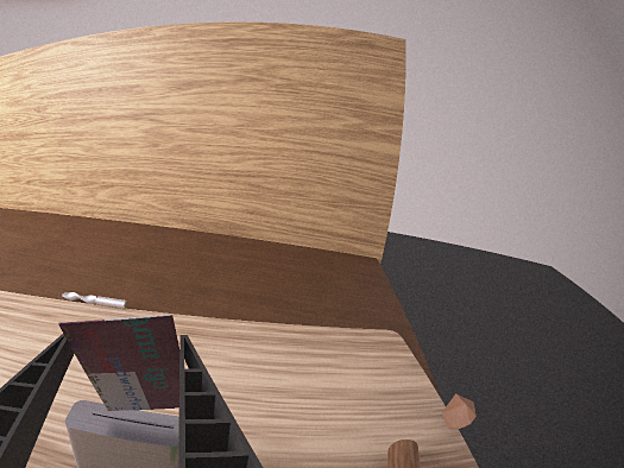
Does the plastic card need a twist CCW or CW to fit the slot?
It needs a 9° twist CW.
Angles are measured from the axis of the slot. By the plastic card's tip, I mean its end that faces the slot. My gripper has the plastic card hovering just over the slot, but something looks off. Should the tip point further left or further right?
Further left.
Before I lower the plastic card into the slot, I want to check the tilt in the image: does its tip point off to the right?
Yes
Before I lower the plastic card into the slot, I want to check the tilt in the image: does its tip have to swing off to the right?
No
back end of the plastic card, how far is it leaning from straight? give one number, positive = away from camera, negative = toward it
-15°
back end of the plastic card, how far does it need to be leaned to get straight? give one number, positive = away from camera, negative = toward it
+15°
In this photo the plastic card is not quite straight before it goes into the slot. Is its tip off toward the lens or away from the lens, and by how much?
Away from the lens, 15°
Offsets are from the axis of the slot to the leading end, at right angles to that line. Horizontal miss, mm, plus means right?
11.5 mm
